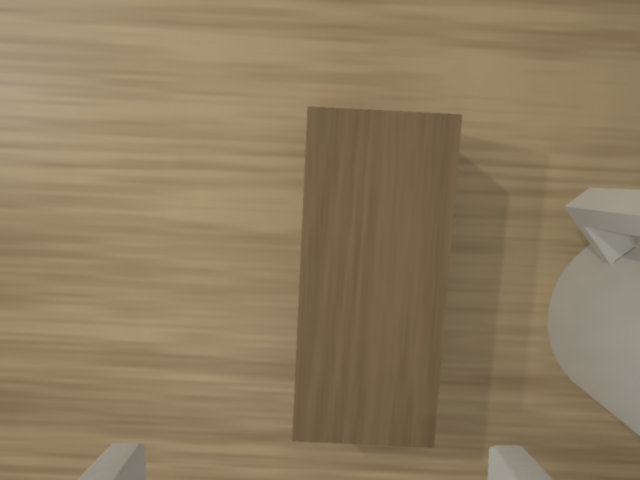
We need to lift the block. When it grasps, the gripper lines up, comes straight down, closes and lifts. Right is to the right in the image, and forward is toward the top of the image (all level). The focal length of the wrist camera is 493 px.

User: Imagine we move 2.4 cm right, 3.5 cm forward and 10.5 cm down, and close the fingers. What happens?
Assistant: It's held firmly, and lifts cleanly.
